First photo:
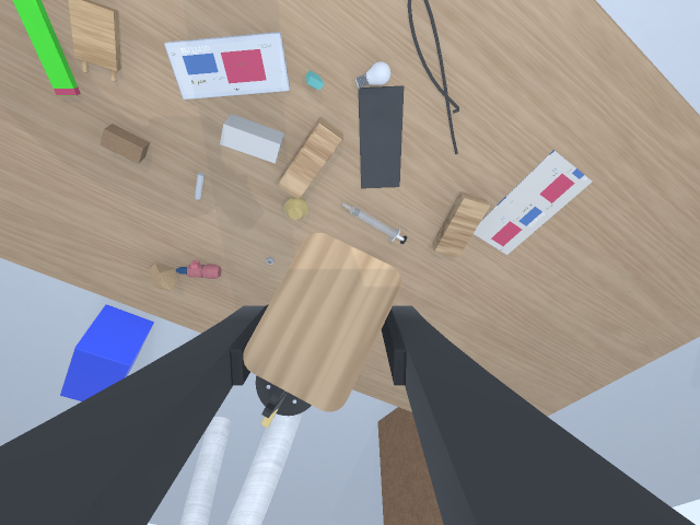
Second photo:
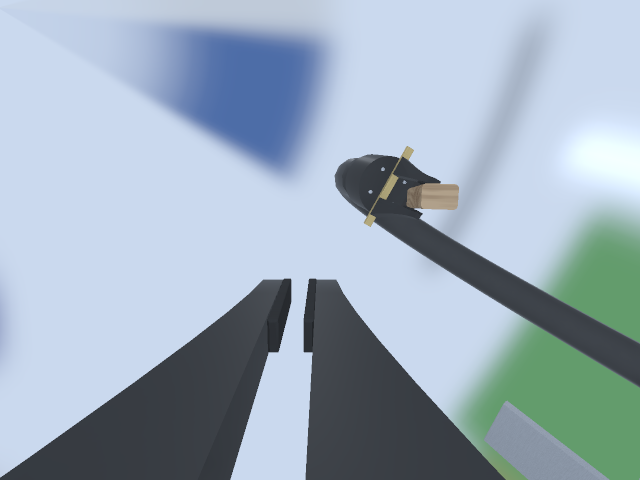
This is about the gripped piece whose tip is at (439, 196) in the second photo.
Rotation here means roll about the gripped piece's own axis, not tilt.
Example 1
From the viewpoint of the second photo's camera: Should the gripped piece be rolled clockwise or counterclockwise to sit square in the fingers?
clockwise
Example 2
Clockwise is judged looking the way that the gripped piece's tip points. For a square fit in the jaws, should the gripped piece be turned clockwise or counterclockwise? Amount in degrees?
counterclockwise, 27°
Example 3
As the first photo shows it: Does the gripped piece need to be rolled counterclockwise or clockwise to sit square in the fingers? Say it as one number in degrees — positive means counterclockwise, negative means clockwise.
27
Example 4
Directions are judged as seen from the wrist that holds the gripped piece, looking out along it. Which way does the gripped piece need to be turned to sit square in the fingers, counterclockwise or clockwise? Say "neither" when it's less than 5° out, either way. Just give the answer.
counterclockwise
